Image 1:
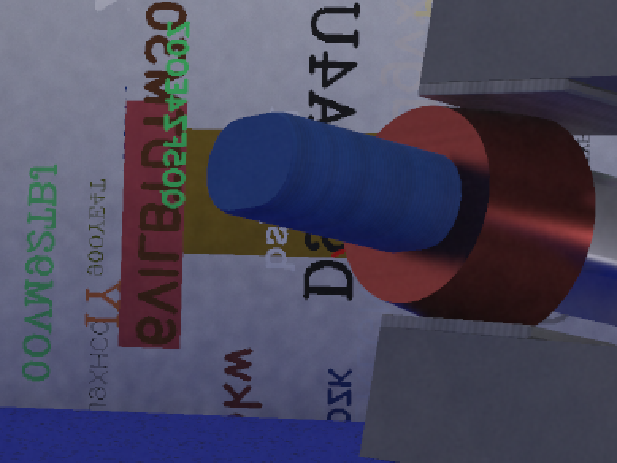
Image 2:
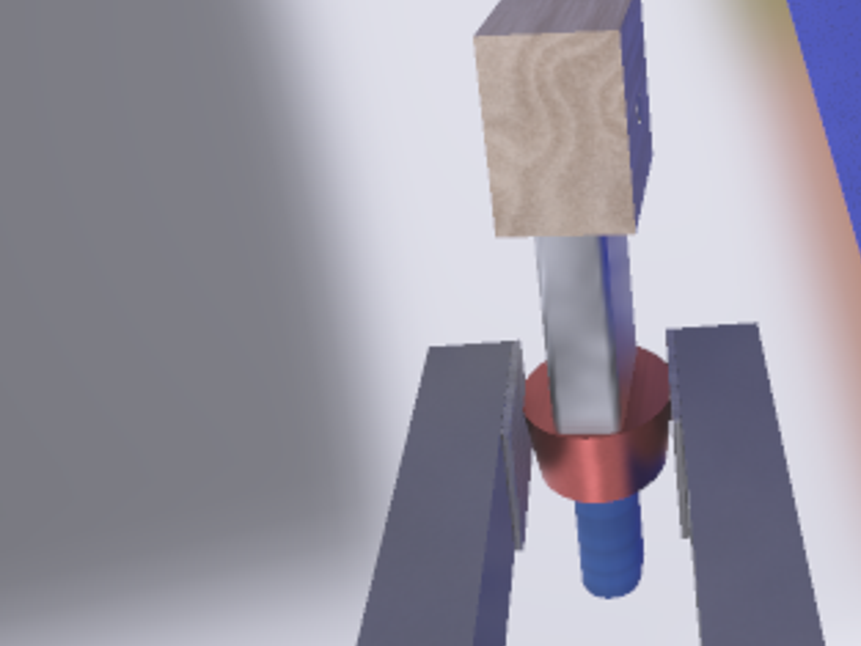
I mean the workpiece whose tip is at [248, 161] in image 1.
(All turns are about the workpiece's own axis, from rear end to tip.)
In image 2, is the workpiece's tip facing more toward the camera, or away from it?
away

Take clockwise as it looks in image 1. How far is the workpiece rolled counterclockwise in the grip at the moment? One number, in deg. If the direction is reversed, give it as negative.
6.6

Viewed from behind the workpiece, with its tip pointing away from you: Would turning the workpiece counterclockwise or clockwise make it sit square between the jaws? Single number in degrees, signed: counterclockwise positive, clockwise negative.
6.6
